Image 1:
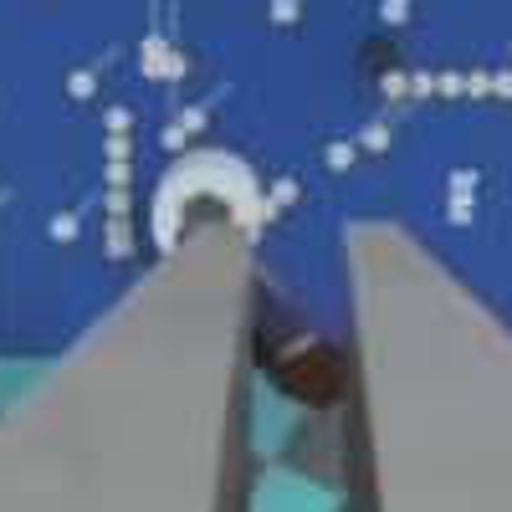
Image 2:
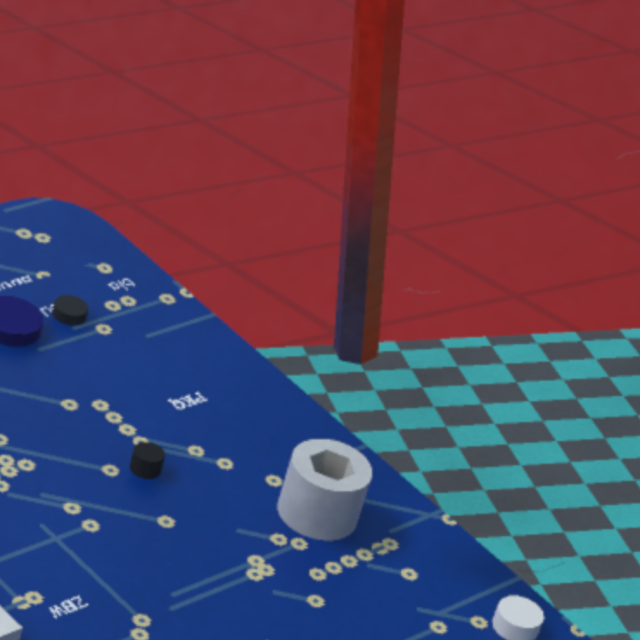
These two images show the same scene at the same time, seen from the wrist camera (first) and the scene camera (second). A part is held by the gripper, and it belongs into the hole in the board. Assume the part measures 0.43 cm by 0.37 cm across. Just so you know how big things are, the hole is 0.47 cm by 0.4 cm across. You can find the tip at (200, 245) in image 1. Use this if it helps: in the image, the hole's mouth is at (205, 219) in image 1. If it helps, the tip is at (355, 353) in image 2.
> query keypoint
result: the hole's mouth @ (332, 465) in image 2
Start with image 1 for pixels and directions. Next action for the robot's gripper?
Tilt the part's tail end 8° left and 7° down in the image, pivoting on its tip. Move the part 1.5 mm down in the image. Then push it straight in.
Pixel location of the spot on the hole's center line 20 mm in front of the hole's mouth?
(196, 290)
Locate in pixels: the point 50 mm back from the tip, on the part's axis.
(303, 362)
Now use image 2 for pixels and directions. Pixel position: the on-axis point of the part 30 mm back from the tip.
(375, 62)
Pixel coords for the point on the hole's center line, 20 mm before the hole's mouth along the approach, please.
(384, 296)
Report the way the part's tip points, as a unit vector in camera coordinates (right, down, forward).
[-0.07, 0.76, 0.64]
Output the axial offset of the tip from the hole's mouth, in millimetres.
13.8 mm
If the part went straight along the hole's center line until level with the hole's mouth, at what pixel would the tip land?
(320, 469)
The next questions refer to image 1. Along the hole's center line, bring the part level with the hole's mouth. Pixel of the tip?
(206, 199)
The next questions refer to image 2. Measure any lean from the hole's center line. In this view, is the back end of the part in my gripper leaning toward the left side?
Yes
